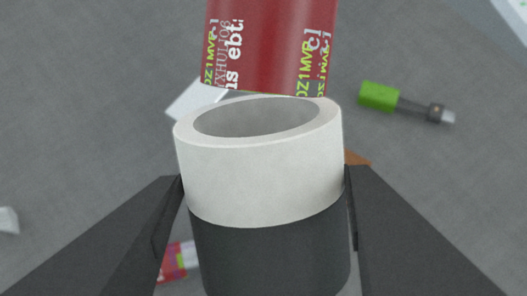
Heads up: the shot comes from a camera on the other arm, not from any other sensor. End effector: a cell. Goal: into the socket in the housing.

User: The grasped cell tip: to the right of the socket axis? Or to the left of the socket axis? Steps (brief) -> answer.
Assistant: Tip at (262, 89), socket at (256, 115)
Gap along the axis ≈ 6.1 mm
Pushed straight in, it lands at (265, 117)
Its miss has a component of 9.4 px to the right
Scale that way ≈ 4.67 px/mm
Offset = 9.4 / 4.67 = 2.0 mm
Answer: Right

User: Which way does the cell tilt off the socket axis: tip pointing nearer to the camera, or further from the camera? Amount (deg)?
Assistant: 10 deg nearer

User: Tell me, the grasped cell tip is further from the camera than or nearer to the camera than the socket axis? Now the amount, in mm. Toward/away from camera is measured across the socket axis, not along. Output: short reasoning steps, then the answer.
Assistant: Tip at (262, 89), socket at (256, 115)
Gap along the axis ≈ 6.1 mm
Pushed straight in, it lands at (265, 117)
Its miss has a component of 3.9 px nearer to the camera
Scale that way ≈ 1.37 px/mm
Offset = 3.9 / 1.37 = 2.8 mm
Answer: 2.8 mm nearer

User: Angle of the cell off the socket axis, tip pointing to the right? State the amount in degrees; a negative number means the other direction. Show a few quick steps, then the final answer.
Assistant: Tip at (262, 89)
10 mm back along its center line: (268, 40)
If it were straight, that would be at (256, 41)
The difference has a component of 11.6 px to the right
At about 4.96 px/mm, that's 11.6 / 4.96 = 2.3 mm
Its back end leans asin(2.3 / 10) = 13° that way, so its tip points to the left
Answer: -13
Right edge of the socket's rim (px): (319, 107)
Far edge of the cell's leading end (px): (259, 85)
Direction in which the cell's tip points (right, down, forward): [-0.11, 0.98, 0.18]
